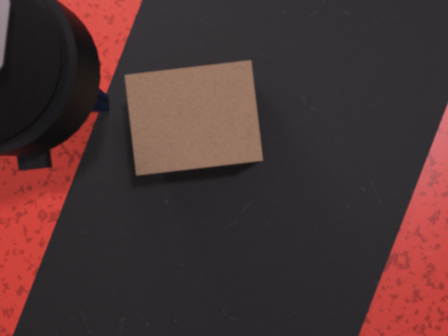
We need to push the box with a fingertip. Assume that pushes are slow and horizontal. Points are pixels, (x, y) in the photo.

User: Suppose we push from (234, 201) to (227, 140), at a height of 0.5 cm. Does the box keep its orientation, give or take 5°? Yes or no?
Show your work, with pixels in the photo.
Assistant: In the photo, it goes mostly up.
The center of mass is at (201, 122). Projected to the push's height, it's at (206, 125).
The push's line passes right of the center of mass.
Pushing up, right of the center of mass, turns it counterclockwise.
Answer: No
